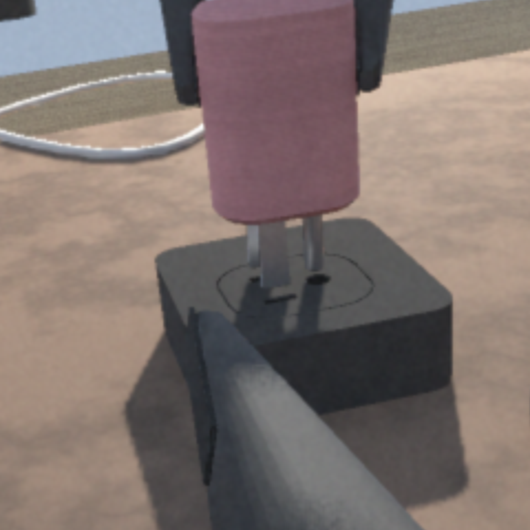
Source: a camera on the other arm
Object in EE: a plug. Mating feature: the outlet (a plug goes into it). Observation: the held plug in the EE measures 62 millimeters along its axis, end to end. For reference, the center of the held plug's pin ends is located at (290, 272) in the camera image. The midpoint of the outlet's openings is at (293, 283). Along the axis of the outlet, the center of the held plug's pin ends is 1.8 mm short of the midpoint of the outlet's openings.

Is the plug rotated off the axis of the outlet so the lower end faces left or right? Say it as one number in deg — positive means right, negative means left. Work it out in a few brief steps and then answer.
Lower end at (290, 272)
50 mm back along its center line: (275, 55)
If it were straight, that would be at (275, 55)
The difference has a component of 0.4 px left
At about 4.76 px/mm, that's 0.4 / 4.76 = 0.1 mm
Its top leans asin(0.1 / 50) = 0° that way
Final answer: 0
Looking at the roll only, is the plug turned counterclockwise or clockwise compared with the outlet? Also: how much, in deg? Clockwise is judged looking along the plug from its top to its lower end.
Clockwise, 2°
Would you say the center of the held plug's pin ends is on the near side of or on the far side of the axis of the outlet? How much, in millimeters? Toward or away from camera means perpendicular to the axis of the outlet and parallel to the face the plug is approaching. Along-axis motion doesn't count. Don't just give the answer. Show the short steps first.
Lower end at (290, 272), outlet at (293, 283)
Gap along the axis ≈ 1.8 mm
Pushed straight in, it lands at (291, 279)
Its miss has a component of 4.5 px to the far side
Scale that way ≈ 1.78 px/mm
Offset = 4.5 / 1.78 = 2.5 mm
Final answer: Far side, 2.5 mm
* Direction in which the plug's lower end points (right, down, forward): [0.10, 0.89, 0.45]
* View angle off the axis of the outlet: 65°
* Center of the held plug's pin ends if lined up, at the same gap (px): (293, 276)
